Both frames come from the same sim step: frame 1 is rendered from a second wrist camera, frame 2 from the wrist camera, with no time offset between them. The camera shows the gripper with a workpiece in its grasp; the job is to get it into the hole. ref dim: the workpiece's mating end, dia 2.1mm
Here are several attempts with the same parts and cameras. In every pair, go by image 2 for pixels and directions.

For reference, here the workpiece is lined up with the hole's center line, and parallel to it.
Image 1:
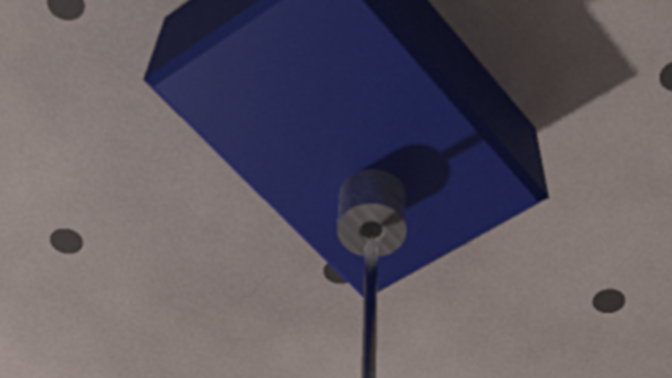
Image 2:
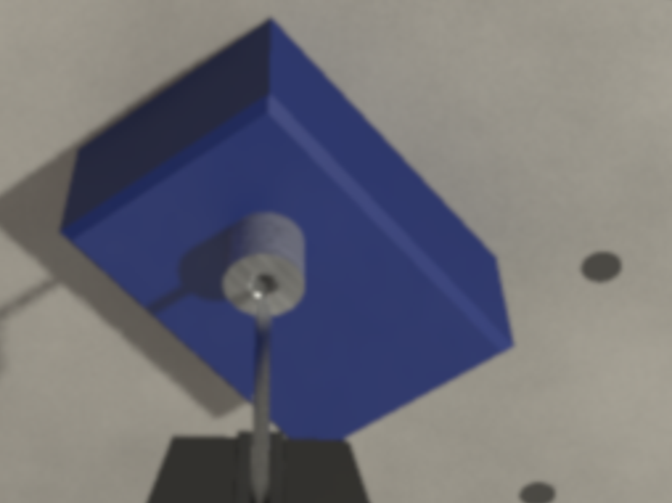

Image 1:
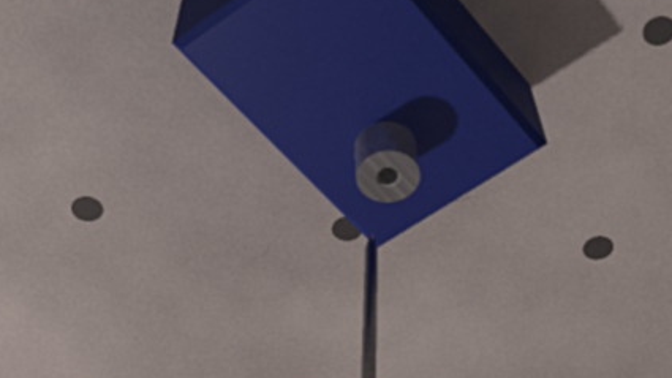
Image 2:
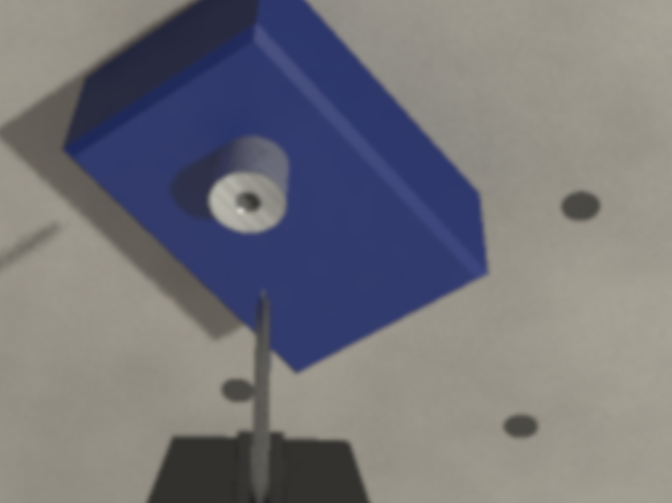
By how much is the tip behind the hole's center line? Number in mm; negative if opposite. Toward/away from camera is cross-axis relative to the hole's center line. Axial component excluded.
0.9
